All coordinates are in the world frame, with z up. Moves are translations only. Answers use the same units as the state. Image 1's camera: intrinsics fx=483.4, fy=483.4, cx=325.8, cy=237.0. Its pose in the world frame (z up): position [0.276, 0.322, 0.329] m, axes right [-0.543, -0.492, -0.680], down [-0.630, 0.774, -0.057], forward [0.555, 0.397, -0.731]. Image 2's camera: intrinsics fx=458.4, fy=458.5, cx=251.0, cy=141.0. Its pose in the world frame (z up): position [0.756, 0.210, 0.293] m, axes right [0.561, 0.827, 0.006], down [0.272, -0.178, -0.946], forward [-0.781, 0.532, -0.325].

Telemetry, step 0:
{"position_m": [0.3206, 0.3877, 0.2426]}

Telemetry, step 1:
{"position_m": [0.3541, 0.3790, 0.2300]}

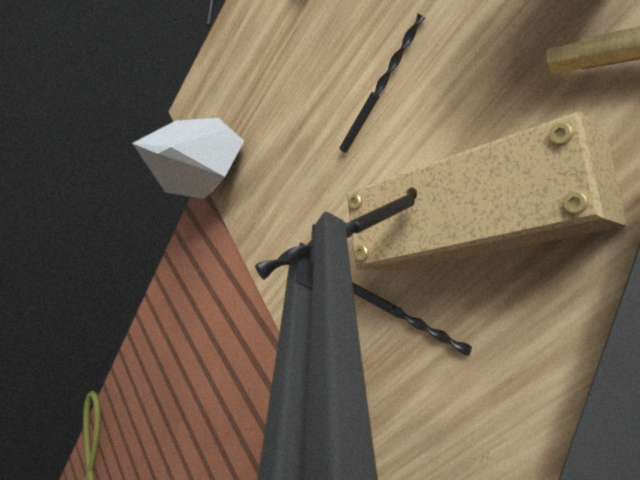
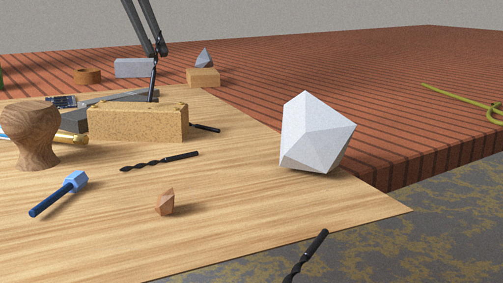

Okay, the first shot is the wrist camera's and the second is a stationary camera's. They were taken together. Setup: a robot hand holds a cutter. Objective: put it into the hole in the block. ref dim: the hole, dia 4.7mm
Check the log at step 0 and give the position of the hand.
[0.3206, 0.3877, 0.2426]
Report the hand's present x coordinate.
0.3541 m
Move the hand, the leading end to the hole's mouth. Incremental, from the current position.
[0.0038, -0.0004, -0.0045]
